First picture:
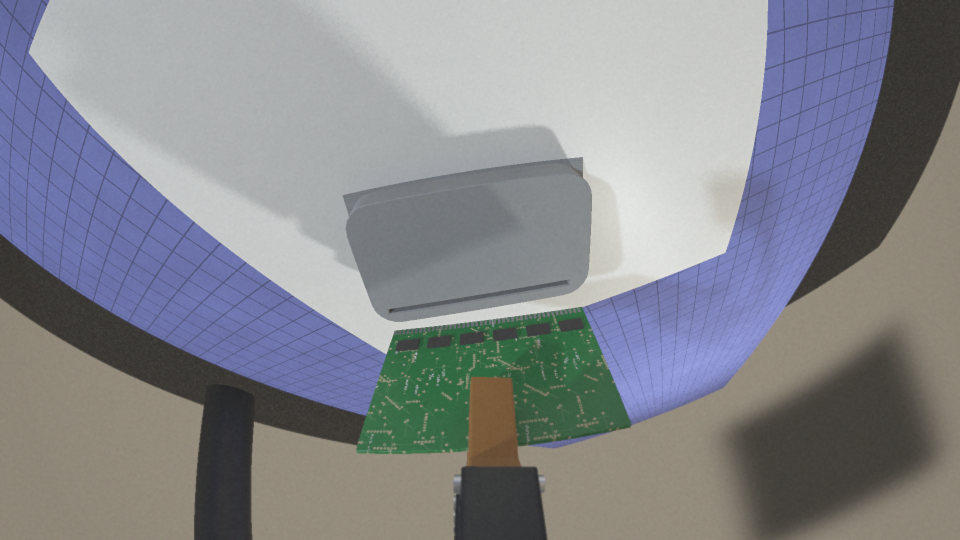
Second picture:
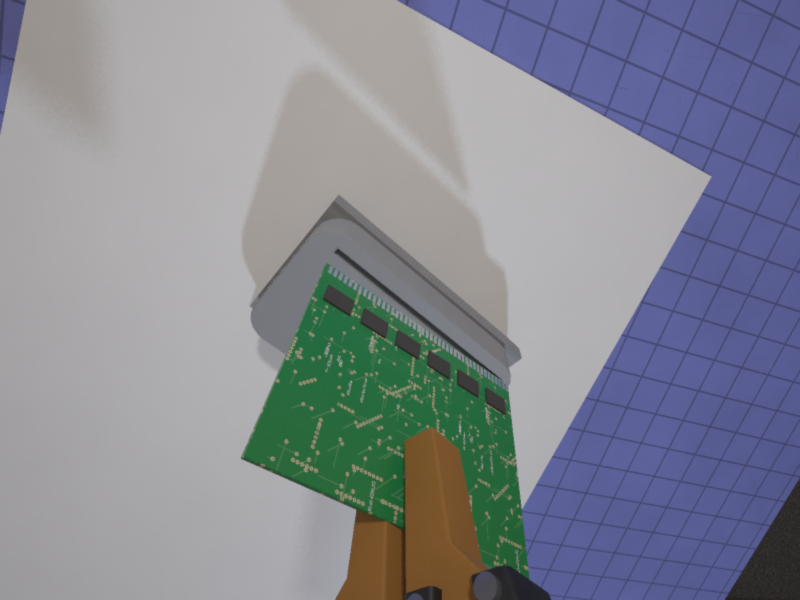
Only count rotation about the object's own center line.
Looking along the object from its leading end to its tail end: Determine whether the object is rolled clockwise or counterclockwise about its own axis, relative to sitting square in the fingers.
clockwise

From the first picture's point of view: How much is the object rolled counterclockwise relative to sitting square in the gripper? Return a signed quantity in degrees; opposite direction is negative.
12

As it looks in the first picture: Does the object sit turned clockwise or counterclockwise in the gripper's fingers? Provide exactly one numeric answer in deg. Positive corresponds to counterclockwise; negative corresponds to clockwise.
12
